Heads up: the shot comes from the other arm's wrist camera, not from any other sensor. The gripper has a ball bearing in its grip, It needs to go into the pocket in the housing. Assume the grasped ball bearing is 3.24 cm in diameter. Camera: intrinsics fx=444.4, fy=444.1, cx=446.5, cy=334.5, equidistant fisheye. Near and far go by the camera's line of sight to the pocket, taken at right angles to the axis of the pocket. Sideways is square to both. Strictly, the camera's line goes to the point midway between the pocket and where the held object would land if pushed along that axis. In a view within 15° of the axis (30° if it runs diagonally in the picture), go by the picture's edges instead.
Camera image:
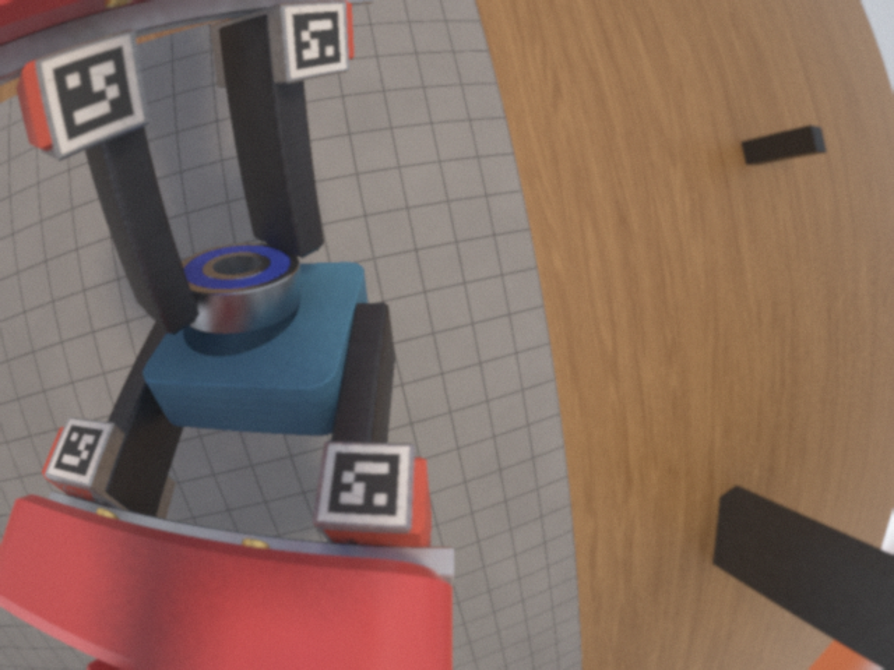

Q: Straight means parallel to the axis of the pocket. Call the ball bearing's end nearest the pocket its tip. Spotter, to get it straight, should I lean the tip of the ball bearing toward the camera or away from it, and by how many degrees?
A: Away from the camera, 3°

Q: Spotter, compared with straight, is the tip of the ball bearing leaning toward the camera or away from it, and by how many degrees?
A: Toward the camera, 3°

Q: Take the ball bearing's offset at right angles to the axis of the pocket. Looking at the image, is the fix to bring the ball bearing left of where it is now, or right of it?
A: The fix is to bring it left.

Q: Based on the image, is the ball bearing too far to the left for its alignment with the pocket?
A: No

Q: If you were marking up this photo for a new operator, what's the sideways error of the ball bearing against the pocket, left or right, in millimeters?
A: Right, 1 mm

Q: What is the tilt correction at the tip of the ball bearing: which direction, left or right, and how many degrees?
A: Right, 10°

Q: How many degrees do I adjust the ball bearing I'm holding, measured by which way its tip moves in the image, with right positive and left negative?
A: 10°

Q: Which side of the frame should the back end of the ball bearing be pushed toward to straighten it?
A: Left
